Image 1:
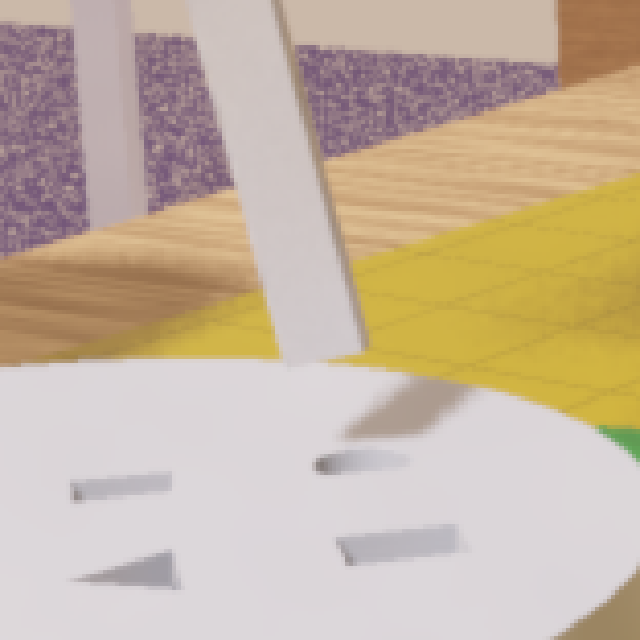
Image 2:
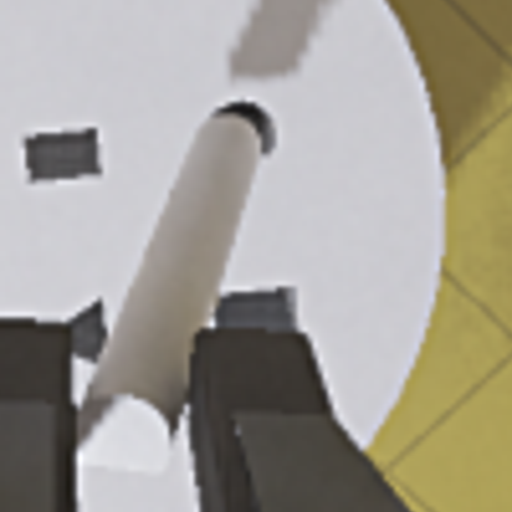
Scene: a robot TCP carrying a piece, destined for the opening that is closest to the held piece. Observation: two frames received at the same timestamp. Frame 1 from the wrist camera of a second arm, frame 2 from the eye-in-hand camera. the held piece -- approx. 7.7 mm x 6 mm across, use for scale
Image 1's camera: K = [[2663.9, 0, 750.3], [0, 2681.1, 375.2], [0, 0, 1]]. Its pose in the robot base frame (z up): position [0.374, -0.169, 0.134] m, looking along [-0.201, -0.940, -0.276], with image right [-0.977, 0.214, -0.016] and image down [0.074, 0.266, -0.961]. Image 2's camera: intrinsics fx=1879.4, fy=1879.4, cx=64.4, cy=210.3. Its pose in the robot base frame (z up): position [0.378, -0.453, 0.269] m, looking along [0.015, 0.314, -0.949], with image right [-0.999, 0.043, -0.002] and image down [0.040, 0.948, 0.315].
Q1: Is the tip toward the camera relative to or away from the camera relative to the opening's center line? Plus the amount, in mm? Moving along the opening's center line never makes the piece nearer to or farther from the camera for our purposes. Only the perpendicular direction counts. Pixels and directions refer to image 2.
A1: toward, 2.1 mm
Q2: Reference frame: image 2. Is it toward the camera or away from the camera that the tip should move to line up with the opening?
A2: away
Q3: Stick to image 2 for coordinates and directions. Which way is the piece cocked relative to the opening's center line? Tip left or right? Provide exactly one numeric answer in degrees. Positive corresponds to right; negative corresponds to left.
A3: 11
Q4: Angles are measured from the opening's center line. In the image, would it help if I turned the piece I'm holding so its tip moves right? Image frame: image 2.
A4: No
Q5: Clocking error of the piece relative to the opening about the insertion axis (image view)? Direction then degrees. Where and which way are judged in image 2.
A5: CW 9 deg
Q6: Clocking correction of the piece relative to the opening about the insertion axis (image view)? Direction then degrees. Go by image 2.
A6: CCW 9 deg
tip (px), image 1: (327, 352)
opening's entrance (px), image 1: (361, 462)
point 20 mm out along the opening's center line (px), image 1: (348, 236)
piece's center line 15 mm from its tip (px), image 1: (283, 187)
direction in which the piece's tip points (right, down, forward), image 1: [0.20, 0.92, 0.33]
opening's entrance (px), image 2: (240, 136)
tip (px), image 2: (226, 148)
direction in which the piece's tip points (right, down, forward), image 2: [0.19, -0.34, 0.92]
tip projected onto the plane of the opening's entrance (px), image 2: (219, 124)
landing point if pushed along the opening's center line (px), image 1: (333, 458)
